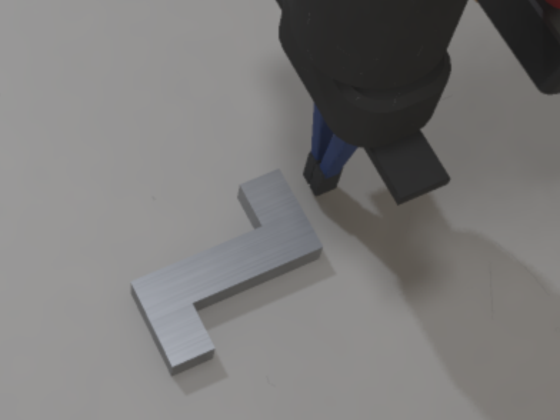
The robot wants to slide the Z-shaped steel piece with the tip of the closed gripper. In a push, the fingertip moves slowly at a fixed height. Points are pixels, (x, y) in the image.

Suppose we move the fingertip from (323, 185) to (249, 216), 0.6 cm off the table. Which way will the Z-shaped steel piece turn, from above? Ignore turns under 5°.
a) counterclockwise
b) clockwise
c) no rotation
a
